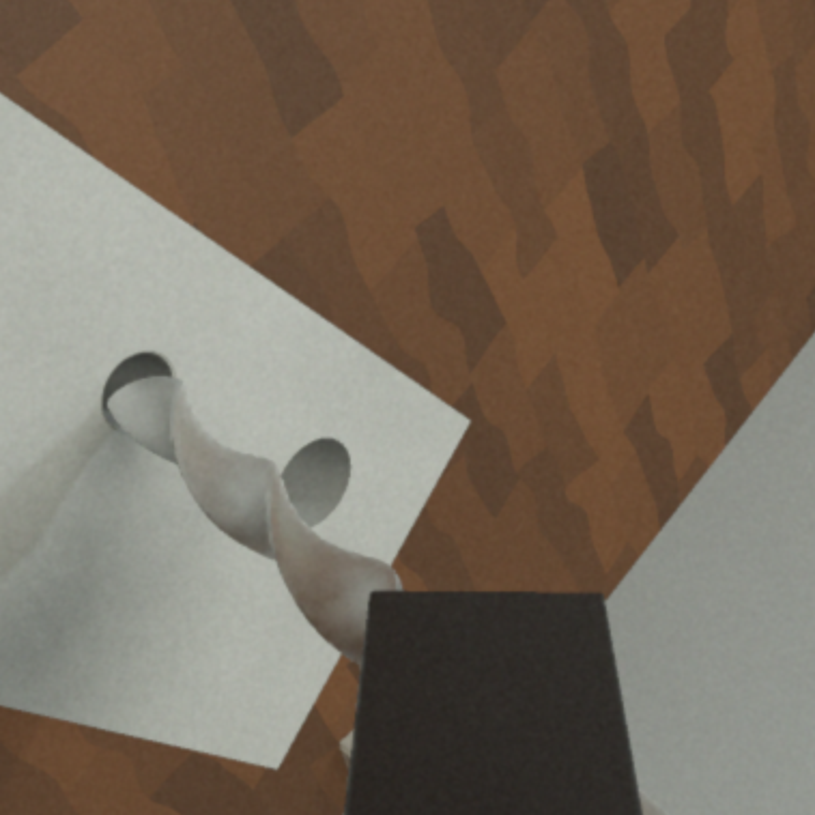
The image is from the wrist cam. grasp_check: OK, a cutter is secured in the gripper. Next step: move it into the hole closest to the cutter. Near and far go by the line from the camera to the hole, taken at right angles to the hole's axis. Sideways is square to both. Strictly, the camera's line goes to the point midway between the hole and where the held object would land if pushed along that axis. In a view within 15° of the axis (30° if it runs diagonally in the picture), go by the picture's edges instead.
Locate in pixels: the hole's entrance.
[139, 392]

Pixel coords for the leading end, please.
[142, 394]

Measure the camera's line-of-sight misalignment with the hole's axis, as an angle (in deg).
41 deg

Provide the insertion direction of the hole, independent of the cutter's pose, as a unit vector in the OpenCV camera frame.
[-0.70, -0.32, 0.64]

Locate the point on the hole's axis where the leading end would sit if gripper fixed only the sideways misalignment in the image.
[150, 398]

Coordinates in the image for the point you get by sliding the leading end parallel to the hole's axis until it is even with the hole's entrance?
[132, 388]

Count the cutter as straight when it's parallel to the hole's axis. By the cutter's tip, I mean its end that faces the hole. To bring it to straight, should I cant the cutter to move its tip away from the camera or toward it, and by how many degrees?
Tip toward the camera, 8°

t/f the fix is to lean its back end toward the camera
false

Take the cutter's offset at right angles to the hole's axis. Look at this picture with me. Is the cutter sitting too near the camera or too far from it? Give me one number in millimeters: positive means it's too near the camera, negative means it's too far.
+1 mm

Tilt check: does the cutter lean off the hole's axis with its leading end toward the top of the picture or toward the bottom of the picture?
Up

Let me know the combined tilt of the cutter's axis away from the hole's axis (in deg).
11 deg
